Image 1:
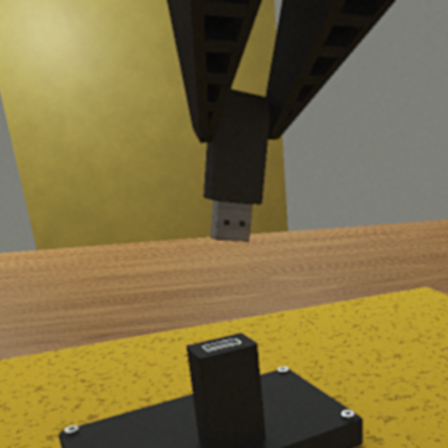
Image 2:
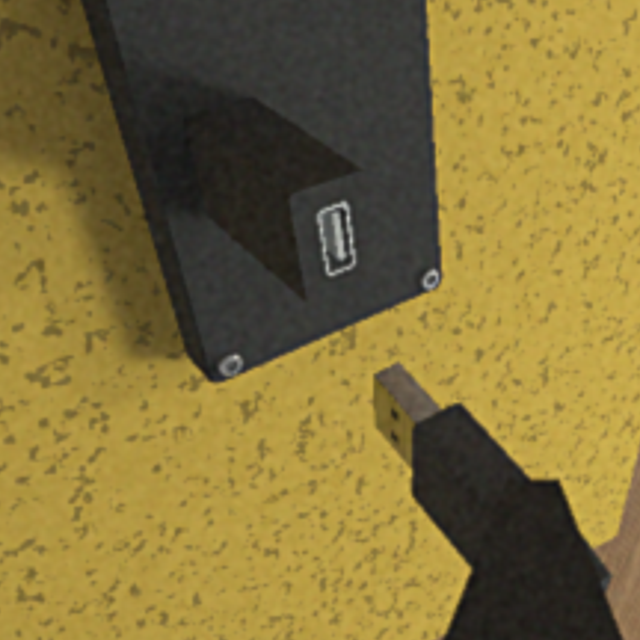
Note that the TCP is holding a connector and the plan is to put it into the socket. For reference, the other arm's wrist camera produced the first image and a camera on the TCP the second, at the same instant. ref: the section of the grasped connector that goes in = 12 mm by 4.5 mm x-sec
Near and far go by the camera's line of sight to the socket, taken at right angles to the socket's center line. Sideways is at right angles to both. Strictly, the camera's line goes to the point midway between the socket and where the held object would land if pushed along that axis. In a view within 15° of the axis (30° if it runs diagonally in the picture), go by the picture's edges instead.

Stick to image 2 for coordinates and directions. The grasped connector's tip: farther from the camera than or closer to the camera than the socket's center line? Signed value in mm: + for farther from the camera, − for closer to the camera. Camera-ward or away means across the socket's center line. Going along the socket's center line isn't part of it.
-9.0
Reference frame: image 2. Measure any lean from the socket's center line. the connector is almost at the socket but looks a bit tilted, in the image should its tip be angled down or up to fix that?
its tip should be angled down.
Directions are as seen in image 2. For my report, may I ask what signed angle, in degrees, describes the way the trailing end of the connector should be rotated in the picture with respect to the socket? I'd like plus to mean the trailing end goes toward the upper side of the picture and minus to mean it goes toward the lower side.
+7°
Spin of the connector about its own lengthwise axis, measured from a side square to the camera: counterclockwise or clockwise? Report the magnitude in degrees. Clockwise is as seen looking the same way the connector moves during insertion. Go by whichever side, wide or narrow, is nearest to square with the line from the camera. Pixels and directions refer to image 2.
24 degrees clockwise
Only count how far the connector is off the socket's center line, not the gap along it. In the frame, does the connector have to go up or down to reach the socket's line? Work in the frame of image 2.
It has to go up in the frame.
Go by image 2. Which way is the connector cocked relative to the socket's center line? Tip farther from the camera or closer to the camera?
Closer
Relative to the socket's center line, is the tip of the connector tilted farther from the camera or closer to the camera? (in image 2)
Closer
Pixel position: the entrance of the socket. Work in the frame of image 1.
(221, 344)
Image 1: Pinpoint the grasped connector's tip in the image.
(230, 240)
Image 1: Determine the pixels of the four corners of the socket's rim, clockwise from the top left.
(203, 346), (234, 338), (240, 342), (208, 350)
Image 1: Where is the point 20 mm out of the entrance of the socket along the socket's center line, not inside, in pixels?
(215, 292)
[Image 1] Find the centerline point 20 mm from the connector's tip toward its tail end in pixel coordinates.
(235, 175)
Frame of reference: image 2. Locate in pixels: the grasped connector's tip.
(386, 394)
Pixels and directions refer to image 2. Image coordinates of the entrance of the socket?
(337, 239)
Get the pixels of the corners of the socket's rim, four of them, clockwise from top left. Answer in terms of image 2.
(319, 213), (345, 204), (353, 264), (329, 274)
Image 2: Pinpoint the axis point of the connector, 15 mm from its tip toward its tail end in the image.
(446, 463)
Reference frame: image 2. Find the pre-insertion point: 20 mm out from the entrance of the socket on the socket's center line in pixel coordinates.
(399, 287)
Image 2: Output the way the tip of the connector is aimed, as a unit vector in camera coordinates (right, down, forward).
[-0.63, -0.64, 0.45]
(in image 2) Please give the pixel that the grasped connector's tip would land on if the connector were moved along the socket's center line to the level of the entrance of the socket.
(252, 274)
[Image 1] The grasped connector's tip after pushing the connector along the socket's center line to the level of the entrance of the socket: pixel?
(241, 358)
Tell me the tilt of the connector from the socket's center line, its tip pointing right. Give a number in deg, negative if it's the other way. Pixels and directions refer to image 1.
-10
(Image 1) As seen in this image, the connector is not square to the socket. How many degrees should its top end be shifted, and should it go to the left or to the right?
10 degrees, to the left
